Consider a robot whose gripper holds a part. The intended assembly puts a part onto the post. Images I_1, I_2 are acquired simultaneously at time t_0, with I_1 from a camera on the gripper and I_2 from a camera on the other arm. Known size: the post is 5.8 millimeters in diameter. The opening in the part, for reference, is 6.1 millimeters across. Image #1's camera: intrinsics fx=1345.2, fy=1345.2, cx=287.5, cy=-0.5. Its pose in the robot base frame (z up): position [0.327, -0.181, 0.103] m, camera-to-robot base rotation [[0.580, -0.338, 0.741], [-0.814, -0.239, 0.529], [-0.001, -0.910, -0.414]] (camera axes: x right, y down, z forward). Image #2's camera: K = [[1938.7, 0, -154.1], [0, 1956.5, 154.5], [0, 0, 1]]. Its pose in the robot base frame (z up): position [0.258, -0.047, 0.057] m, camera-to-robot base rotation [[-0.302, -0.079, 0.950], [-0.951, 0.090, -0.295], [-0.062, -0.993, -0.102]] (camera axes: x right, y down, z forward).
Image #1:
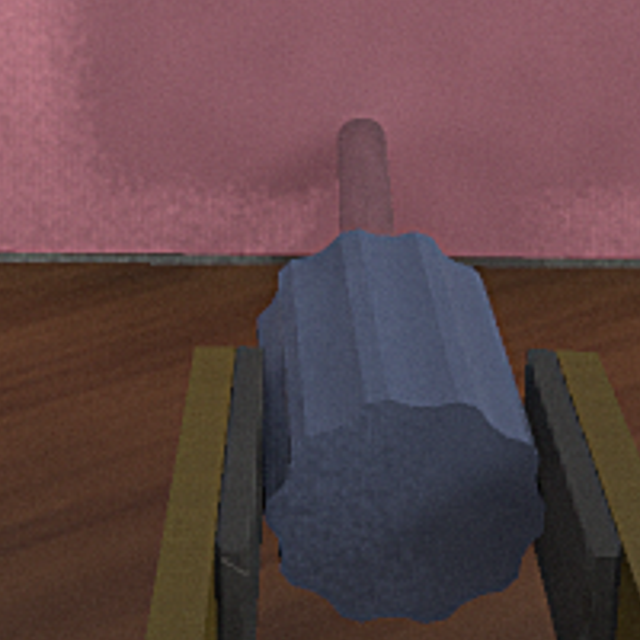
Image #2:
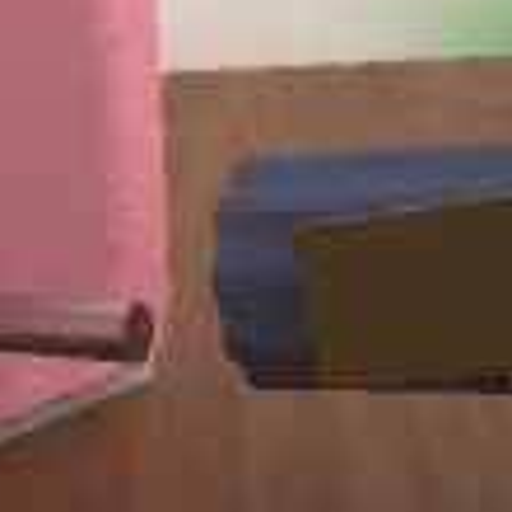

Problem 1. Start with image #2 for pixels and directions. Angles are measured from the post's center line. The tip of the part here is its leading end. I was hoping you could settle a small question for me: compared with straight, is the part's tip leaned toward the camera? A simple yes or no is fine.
Yes
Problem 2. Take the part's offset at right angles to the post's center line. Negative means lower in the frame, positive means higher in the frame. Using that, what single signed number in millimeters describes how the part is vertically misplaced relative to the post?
+6.4 mm
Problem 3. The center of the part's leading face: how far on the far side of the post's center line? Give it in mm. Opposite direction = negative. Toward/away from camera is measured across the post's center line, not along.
-1.7
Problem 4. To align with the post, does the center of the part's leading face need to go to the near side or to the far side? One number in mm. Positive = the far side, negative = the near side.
1.7
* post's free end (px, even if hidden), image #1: x=371, y=302
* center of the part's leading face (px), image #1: x=374, y=330
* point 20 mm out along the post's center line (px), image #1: x=380, y=447
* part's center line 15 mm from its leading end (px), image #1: x=395, y=444
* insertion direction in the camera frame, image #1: [0.02, -0.41, 0.91]
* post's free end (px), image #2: x=138, y=332
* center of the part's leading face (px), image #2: x=259, y=269
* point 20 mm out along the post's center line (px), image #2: x=341, y=349
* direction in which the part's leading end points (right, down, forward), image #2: [-0.82, 0.05, 0.57]
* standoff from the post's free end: 12.7 mm
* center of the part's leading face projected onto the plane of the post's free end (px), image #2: x=133, y=263
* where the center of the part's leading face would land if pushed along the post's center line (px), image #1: x=369, y=246
